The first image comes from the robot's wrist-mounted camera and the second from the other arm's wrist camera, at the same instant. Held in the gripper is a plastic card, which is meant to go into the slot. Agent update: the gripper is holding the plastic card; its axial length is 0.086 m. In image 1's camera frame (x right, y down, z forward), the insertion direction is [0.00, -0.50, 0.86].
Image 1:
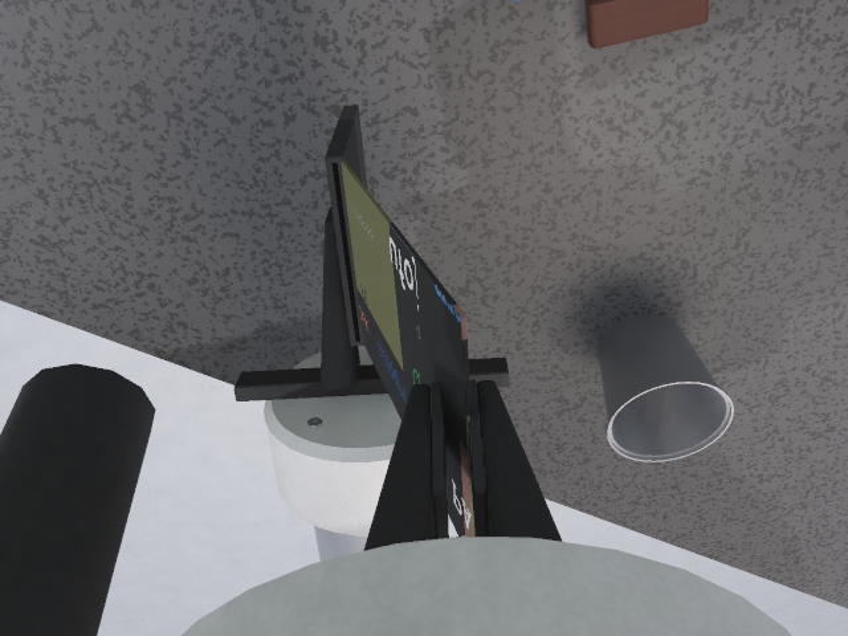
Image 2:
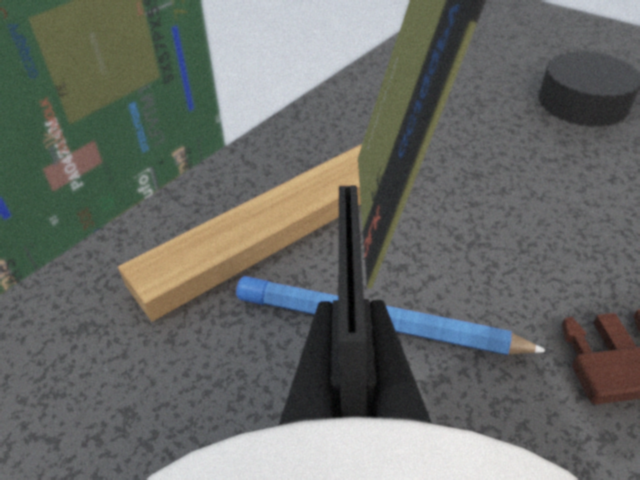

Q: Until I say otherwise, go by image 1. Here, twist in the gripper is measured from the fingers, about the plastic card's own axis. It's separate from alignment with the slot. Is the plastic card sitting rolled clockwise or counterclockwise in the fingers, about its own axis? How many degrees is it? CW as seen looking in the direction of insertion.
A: 0 degrees
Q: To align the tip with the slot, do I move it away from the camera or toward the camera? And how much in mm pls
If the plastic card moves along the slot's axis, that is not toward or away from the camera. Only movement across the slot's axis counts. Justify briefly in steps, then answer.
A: Image 1: tip at (354, 258), slot at (347, 258)
Image 2: tip at (362, 211), slot at (349, 246)
Let g be the gap along the axis, d the offset away from image 1's camera, and s the offset to the right in image 1
s ≈ 2.1 mm
In image 1 it looks -0.3 mm out along the axis: 0.44 g + 0.9 d - 0.01 s = -0.3
In image 2 it looks 7.2 mm out along the axis: 0.84 g - 0.52 d - 0.16 s = 7.2
Solving: g = 6.7 mm, d = -3.6 mm
=> Away, 3.6 mm
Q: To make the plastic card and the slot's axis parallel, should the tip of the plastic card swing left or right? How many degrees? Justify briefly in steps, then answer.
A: Tip at (354, 258)
50 mm back along its center line: (409, 350)
If it were straight, that would be at (335, 363)
The difference has a component of 69.9 px right
At about 4.78 px/mm, that's 69.9 / 4.78 = 14.6 mm
Its back end leans asin(14.6 / 50) = 17° that way, so its tip points left
=> Right, 17 degrees
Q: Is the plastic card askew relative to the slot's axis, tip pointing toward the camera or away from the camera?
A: Away
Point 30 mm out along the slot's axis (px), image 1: (336, 312)
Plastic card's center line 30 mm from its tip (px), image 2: (411, 73)
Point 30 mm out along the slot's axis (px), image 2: (345, 110)
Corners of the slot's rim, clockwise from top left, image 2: (345, 189), (350, 189), (356, 329), (347, 329)
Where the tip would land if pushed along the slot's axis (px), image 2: (363, 238)
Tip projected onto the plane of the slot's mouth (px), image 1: (356, 248)
